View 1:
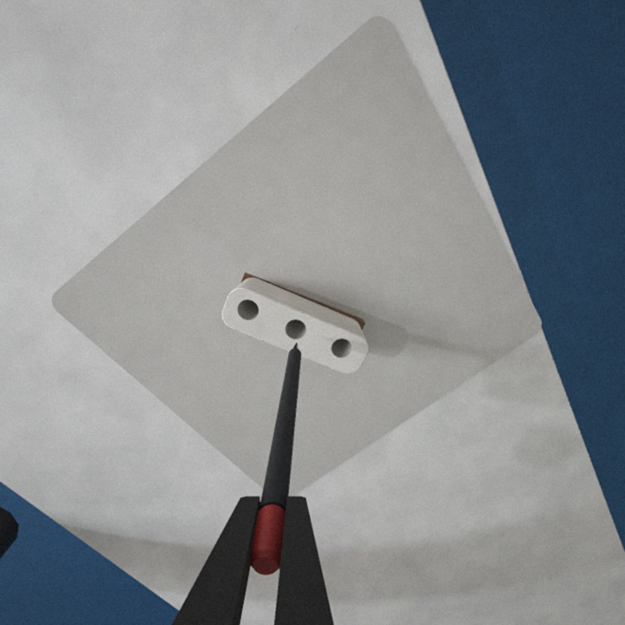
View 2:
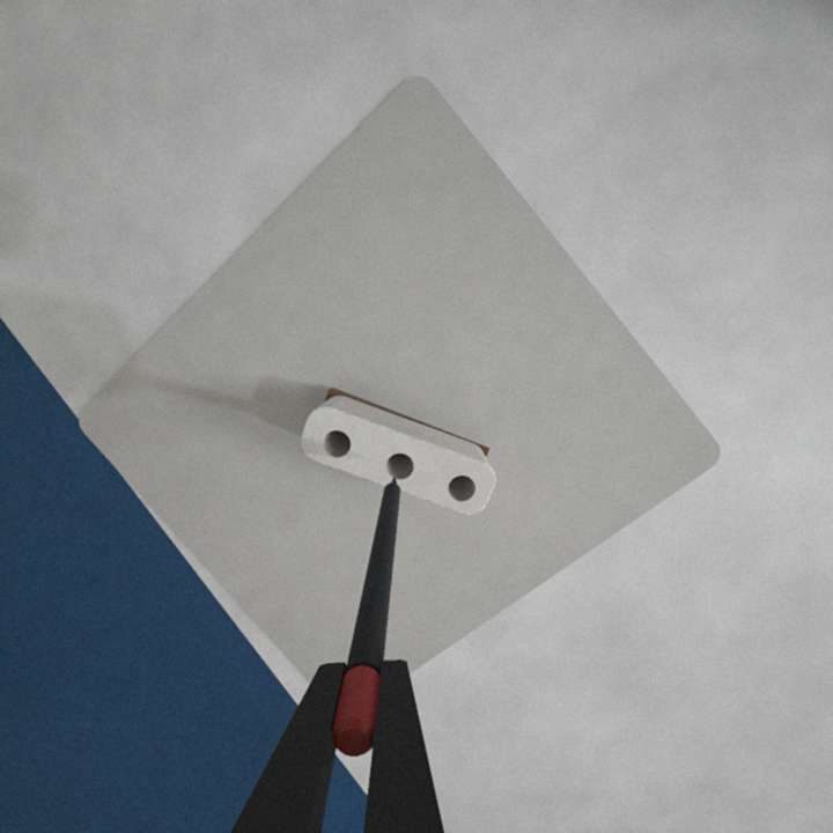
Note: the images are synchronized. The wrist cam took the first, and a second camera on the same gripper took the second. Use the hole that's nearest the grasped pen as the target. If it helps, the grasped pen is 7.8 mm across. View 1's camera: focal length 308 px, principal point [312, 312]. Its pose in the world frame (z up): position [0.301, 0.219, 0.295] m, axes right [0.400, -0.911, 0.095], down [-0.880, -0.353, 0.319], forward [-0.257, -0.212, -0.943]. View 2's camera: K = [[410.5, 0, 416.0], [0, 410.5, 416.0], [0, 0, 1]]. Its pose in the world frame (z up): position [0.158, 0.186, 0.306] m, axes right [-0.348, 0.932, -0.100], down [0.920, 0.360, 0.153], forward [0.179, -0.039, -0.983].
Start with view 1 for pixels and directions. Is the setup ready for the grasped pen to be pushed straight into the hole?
Yes. It's lined up and straight, so push it straight in.

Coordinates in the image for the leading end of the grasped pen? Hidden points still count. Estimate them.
[296, 343]

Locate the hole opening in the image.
[295, 329]

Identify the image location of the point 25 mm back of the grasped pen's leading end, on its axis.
[294, 359]

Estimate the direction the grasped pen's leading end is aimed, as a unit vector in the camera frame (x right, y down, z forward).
[0.00, -0.28, 0.96]

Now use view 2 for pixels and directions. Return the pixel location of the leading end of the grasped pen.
[394, 477]

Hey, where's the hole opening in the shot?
[400, 466]

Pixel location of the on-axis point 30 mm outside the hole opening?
[397, 485]

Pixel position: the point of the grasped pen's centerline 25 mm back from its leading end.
[391, 496]

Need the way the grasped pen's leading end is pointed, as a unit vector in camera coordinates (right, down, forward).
[0.00, -0.19, 0.98]

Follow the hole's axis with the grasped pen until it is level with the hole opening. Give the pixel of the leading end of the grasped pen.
[396, 464]

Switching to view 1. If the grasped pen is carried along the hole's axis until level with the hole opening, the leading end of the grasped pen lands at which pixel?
[298, 331]

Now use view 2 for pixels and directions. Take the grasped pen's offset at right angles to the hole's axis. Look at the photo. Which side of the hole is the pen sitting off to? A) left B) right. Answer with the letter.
A

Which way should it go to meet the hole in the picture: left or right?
Right
